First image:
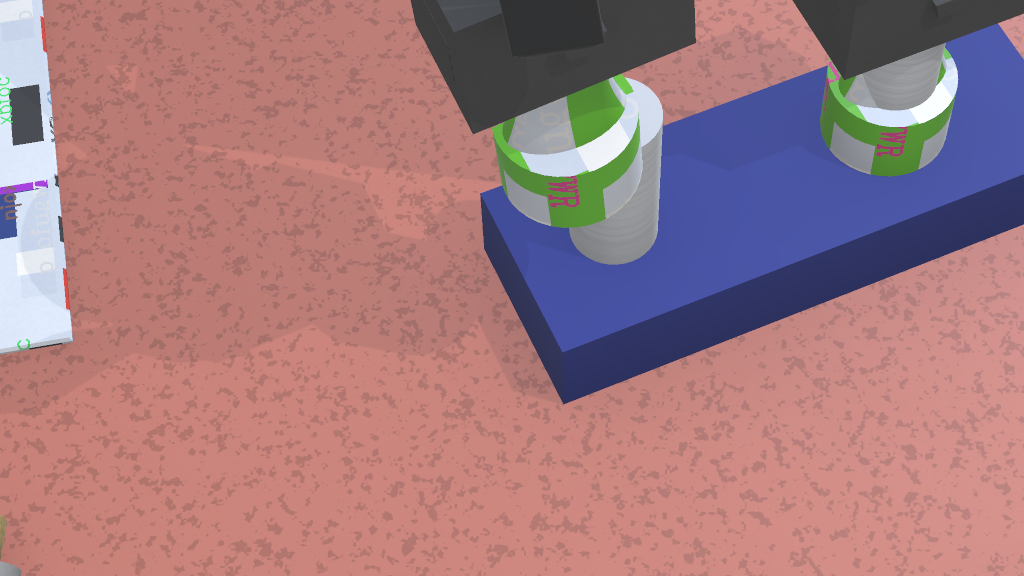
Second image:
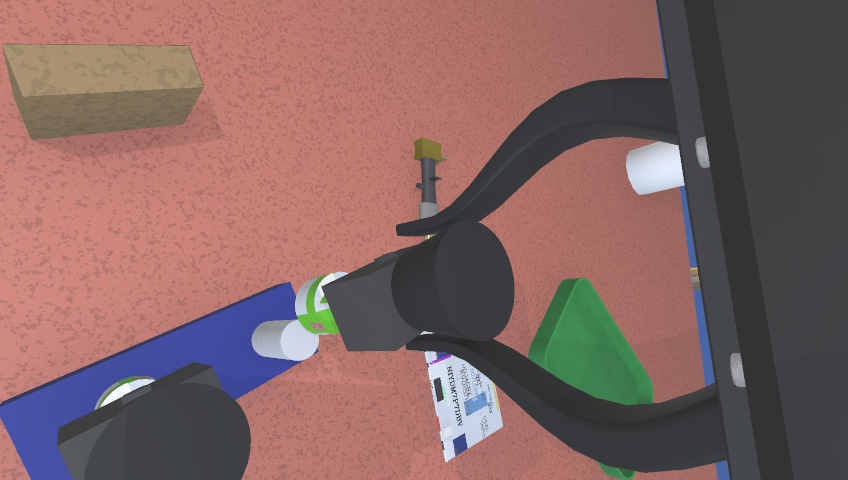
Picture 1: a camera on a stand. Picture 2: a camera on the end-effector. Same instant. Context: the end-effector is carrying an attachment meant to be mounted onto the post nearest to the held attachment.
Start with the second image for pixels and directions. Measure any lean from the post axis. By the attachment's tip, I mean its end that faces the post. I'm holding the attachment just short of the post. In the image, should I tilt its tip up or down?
Up

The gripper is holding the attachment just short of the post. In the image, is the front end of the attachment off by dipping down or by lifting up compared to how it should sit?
down

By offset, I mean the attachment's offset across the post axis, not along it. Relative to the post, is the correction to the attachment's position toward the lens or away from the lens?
Toward the lens

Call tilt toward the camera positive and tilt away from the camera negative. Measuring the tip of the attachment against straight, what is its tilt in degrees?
+4°

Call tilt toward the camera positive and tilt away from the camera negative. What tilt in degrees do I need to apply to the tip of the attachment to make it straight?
-4°

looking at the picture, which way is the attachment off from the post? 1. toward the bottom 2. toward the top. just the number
2
